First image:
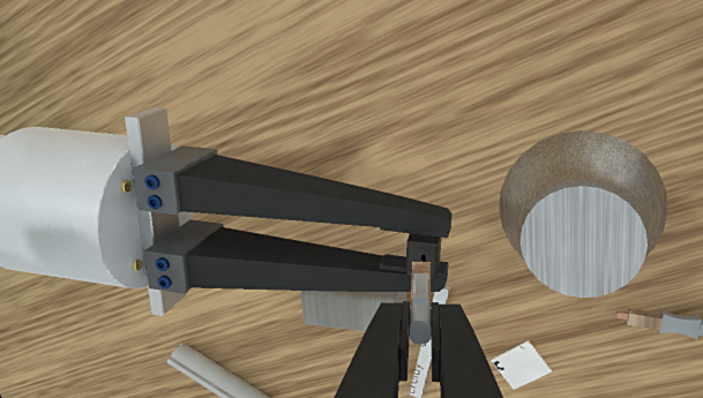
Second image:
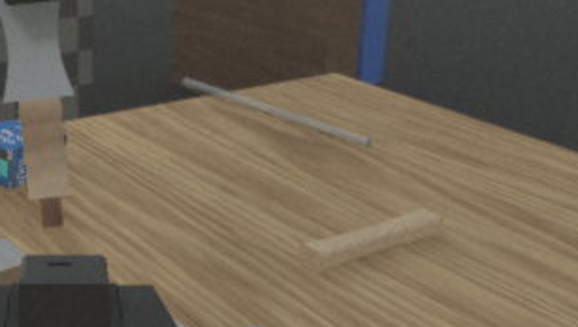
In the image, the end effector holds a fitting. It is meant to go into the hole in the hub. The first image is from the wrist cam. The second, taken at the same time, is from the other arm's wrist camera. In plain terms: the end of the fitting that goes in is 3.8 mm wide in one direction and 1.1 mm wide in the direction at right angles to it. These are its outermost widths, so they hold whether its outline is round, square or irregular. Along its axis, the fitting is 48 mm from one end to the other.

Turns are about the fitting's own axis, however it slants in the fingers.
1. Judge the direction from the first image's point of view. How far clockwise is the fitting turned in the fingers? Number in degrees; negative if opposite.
0
